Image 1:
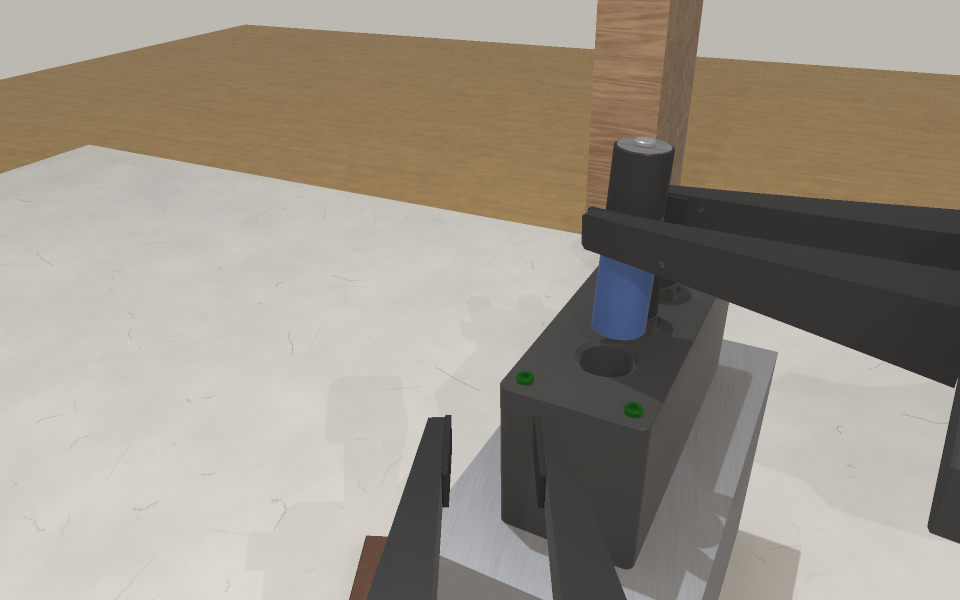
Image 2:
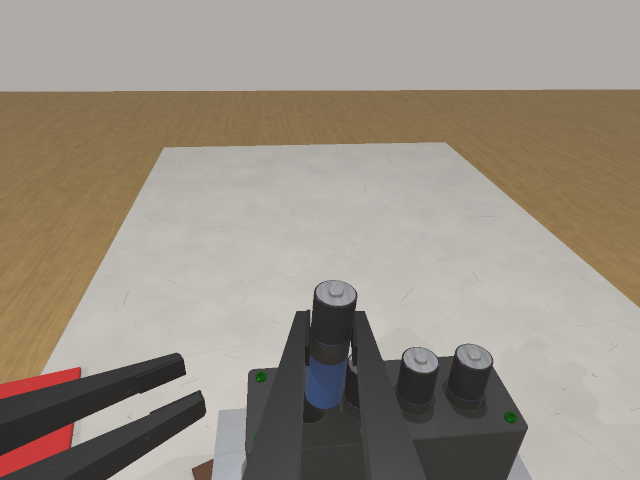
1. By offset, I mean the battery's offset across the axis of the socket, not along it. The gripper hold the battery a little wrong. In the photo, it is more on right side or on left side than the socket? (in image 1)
Right side

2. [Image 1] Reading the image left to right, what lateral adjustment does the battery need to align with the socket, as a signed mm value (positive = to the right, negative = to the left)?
-2.3 mm

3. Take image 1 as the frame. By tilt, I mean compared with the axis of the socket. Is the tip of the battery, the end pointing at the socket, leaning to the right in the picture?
No

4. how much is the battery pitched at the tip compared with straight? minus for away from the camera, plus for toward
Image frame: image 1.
+2°

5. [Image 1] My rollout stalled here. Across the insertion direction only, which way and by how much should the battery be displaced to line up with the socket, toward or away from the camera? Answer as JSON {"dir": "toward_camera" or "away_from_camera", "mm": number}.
{"dir": "toward_camera", "mm": 5.1}

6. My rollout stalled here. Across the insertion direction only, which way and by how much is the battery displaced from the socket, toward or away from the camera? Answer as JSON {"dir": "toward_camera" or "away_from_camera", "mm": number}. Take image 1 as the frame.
{"dir": "away_from_camera", "mm": 5.1}

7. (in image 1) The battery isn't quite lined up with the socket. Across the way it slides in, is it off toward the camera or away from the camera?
away
